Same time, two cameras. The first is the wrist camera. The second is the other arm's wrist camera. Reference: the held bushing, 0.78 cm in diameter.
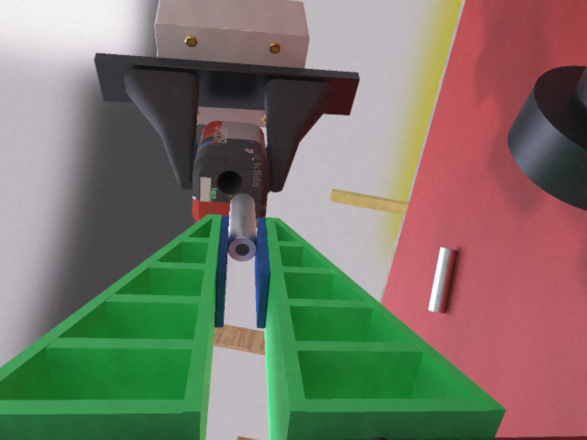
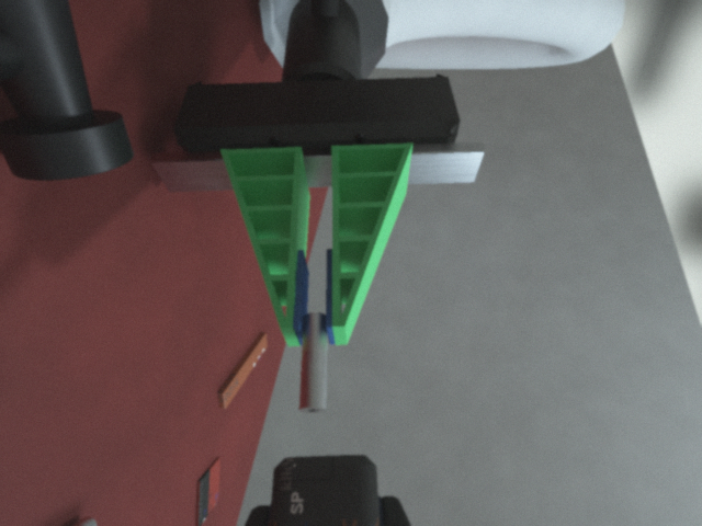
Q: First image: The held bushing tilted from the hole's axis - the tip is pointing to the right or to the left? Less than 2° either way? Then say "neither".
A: neither
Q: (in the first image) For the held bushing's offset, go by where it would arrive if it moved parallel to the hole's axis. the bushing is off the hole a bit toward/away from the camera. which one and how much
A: away, 2 mm
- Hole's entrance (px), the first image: (229, 182)
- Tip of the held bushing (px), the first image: (242, 204)
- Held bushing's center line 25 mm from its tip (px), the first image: (242, 242)
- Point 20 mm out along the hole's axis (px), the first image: (227, 207)
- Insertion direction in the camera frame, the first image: [-0.11, -0.45, 0.88]
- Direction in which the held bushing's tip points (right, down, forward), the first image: [-0.11, -0.45, 0.88]
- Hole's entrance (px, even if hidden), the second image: (327, 458)
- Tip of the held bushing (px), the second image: (312, 410)
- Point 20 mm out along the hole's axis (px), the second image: (328, 380)
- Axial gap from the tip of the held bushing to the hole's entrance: 1.2 cm
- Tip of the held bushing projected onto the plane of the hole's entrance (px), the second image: (311, 459)
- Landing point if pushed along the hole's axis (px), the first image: (242, 189)
